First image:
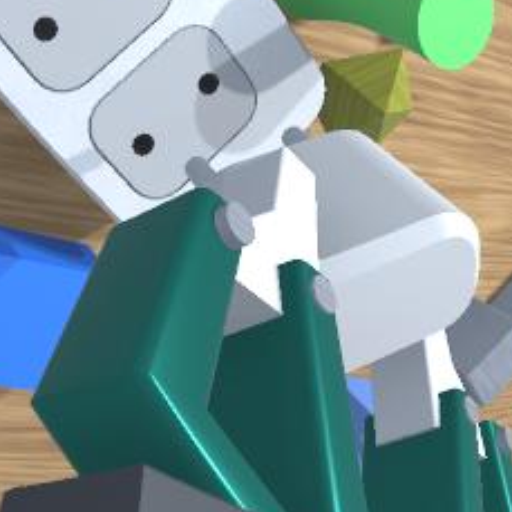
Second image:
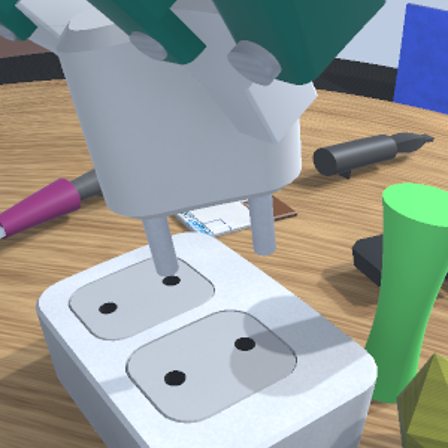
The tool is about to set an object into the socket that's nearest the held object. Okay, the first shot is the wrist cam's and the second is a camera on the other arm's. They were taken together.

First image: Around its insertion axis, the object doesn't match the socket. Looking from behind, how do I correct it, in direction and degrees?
Counter-clockwise by 25°
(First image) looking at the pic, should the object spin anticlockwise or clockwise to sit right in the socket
anticlockwise
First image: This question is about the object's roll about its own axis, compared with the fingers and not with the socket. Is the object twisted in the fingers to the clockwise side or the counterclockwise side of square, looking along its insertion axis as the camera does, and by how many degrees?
the clockwise side, 32 degrees
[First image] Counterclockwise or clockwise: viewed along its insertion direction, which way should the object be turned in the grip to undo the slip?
It should be turned counterclockwise in the grip.
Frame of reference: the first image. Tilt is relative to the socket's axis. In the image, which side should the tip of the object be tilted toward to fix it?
Left
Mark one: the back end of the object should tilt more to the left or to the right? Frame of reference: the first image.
right
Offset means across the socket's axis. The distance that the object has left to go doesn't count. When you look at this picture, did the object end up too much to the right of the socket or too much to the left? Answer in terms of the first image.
right
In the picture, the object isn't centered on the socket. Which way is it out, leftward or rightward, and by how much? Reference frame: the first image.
Rightward, 2.0 mm
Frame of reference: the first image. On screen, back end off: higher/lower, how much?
Lower, 7°
